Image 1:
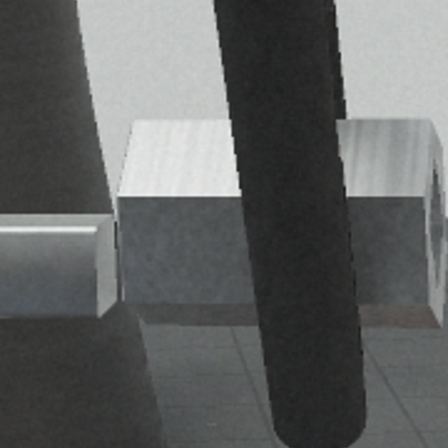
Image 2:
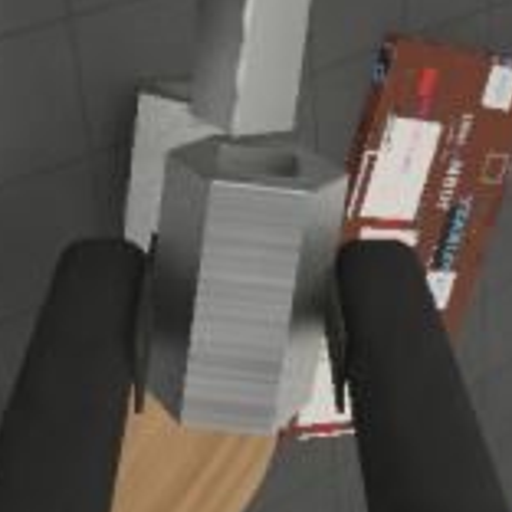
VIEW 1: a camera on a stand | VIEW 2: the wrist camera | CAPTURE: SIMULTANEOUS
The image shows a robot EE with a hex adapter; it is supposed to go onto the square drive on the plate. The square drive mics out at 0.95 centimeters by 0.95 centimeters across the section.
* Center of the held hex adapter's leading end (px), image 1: (138, 223)
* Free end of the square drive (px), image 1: (106, 264)
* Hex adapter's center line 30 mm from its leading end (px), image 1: (425, 223)
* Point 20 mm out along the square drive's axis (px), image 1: (295, 265)
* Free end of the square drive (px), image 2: (240, 121)
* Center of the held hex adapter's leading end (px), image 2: (258, 160)
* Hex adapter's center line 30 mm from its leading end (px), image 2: (227, 383)
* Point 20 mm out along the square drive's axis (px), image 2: (222, 271)
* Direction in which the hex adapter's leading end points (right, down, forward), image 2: [0.13, -0.95, -0.30]
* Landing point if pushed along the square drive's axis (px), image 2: (262, 131)
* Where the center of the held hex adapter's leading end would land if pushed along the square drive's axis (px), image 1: (104, 223)
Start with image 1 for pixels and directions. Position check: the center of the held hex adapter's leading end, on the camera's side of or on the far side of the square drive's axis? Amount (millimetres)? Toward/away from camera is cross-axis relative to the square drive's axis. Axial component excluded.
Camera's side, 1 mm
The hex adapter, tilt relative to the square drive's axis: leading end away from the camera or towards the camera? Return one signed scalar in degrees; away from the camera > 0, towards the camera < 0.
+1
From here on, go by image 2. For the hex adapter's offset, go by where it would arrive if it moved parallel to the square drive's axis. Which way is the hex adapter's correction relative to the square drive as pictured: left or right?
Left
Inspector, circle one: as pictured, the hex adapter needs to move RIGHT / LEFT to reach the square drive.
Left
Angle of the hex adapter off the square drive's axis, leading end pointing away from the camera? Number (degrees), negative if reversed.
+1
